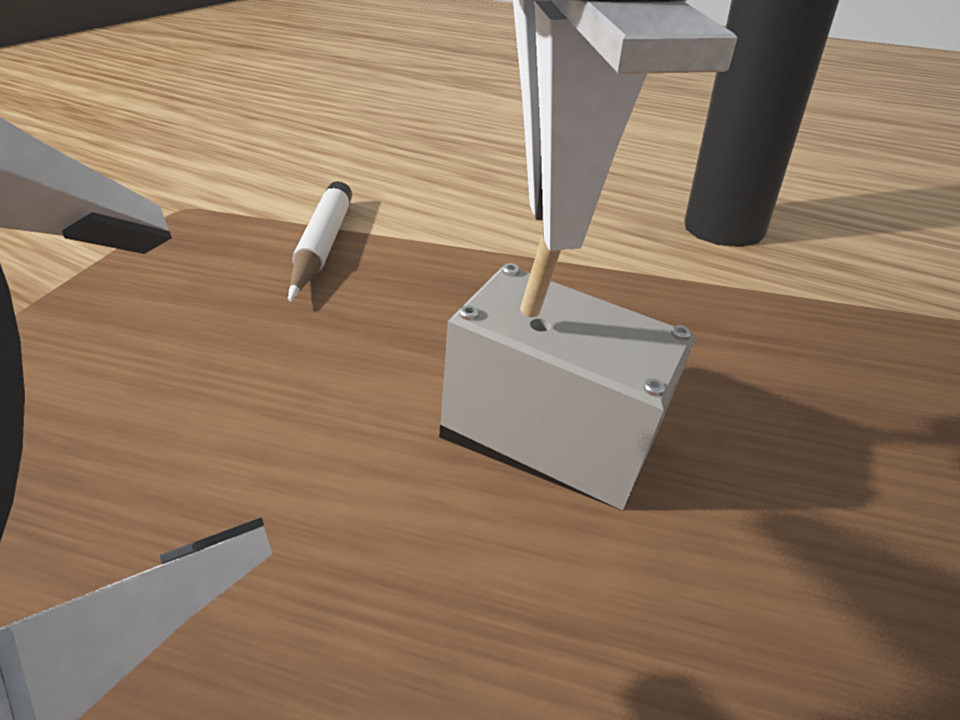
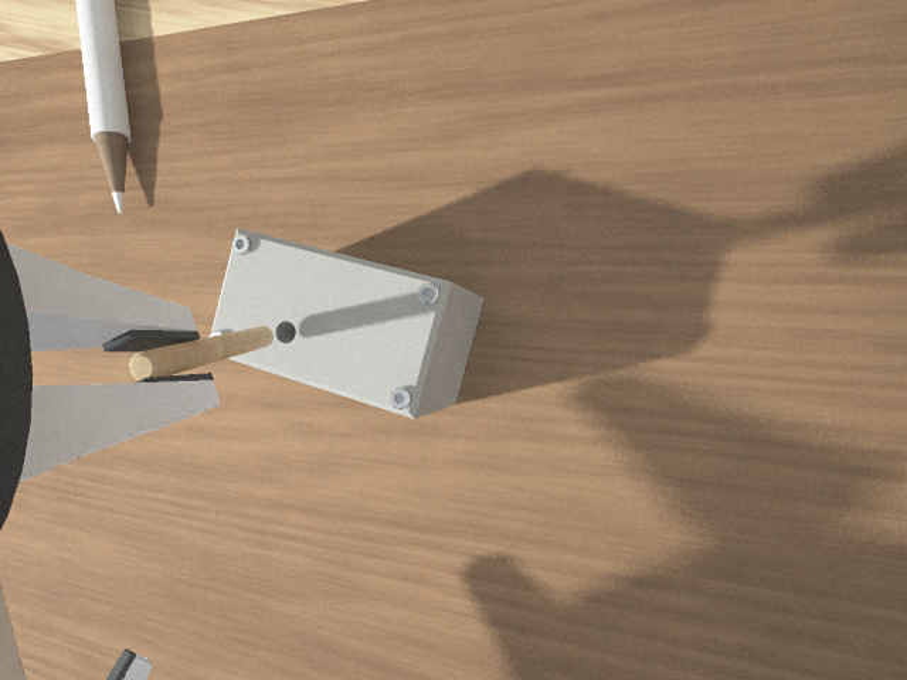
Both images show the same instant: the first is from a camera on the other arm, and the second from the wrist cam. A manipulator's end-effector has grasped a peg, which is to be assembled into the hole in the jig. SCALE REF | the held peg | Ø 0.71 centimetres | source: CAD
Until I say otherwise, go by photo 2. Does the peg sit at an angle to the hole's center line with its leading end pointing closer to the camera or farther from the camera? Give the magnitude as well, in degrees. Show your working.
Leading end at (264, 336)
50 mm back along its center line: (167, 360)
If it were straight, that would be at (148, 329)
The difference has a component of 19.1 px closer to the camera
At about 3.48 px/mm, that's 19.1 / 3.48 = 5.5 mm
Its tail end leans asin(5.5 / 50) = 6° that way, so its leading end points farther from the camera
Answer: 6 deg farther
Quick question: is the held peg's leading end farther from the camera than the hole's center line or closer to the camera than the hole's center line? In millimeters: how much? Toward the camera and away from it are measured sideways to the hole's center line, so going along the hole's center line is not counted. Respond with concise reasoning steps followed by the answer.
Photo 2: leading end at (264, 336), hole at (285, 332)
Photo 1: leading end at (529, 311), hole at (540, 325)
Let g be the gap along the axis, d the offset away from photo 2's camera, and s the offset downward in photo 2
s ≈ 1.8 mm
In photo 2 it looks 6.6 mm out along the axis: 0.51 g + 0.86 d - 0.01 s = 6.6
In photo 1 it looks 3.9 mm out along the axis: 0.8 g + 0.06 d - 0.6 s = 3.9
Solving: g = 5.9 mm, d = 4.2 mm
Answer: 4.2 mm farther
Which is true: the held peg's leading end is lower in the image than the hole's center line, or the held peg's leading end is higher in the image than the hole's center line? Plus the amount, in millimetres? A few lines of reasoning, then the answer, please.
Leading end at (264, 336), hole at (285, 332)
Gap along the axis ≈ 6.0 mm
Pushed straight in, it lands at (274, 336)
Its miss has a component of 5.4 px down in the image
Scale that way ≈ 2.98 px/mm
Offset = 5.4 / 2.98 = 1.8 mm
Answer: 1.8 mm lower
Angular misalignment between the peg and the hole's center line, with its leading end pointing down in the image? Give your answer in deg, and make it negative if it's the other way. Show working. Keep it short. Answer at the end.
Leading end at (264, 336)
50 mm back along its center line: (167, 360)
If it were straight, that would be at (148, 329)
The difference has a component of 29.8 px down in the image
At about 4.14 px/mm, that's 29.8 / 4.14 = 7.2 mm
Its tail end leans asin(7.2 / 50) = 8° that way, so its leading end points up in the image
Answer: -8
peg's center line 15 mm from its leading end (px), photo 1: (539, 281)
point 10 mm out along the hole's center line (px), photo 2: (269, 331)
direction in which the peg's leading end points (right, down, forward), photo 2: [0.15, -0.13, 0.98]
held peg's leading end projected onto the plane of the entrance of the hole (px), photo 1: (527, 325)
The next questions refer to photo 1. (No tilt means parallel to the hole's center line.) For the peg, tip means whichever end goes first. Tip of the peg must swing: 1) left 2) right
2
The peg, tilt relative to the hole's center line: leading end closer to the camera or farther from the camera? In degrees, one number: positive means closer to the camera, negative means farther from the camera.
-9
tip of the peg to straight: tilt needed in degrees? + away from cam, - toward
-9°
